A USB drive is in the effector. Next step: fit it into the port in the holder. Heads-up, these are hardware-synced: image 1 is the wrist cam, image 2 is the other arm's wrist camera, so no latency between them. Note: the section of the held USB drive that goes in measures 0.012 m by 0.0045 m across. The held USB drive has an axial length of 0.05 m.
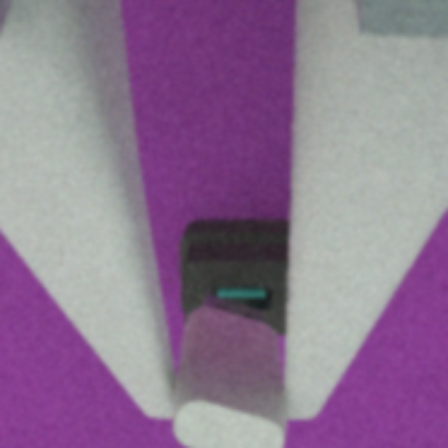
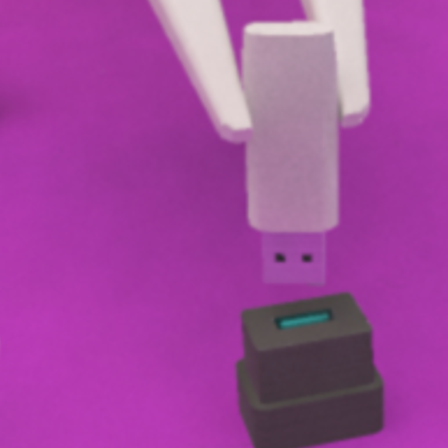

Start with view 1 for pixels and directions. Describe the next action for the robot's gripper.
Swing the USB drive's rear end 2 degrees to the far side, pivoting on its tip. Turn it 19 degrees counterclockwise, as seen from its rear end. Shift the USB drive 1.6 mm right and 0.6 mm to the far side. Then push it straight in.
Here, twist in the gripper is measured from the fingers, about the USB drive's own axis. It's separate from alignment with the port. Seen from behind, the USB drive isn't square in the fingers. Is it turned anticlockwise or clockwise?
clockwise
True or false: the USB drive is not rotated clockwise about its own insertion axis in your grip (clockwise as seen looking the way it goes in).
False
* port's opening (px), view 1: [241, 299]
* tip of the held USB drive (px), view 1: [232, 312]
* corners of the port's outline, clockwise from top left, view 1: [210, 287], [271, 288], [271, 310], [211, 310]
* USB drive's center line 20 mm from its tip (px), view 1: [231, 352]
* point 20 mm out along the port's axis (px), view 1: [237, 338]
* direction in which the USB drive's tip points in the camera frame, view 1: [-0.02, -0.42, 0.91]
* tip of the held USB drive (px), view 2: [295, 279]
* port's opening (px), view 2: [305, 318]
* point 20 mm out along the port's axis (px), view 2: [300, 229]
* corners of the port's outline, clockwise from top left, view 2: [272, 318], [331, 307], [338, 319], [278, 330]
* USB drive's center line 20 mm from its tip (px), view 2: [292, 184]
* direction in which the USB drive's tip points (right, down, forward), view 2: [0.02, 0.88, 0.47]
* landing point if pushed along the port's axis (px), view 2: [297, 318]
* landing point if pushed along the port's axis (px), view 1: [233, 295]
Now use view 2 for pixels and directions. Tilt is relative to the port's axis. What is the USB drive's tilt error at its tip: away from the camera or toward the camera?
The tip is off by 2° toward the camera.
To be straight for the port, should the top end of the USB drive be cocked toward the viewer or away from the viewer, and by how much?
Toward the viewer, 2°
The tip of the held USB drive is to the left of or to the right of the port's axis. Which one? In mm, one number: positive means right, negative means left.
-1.6
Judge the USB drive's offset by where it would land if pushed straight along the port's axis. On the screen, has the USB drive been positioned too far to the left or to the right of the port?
It has been positioned too far to the left.
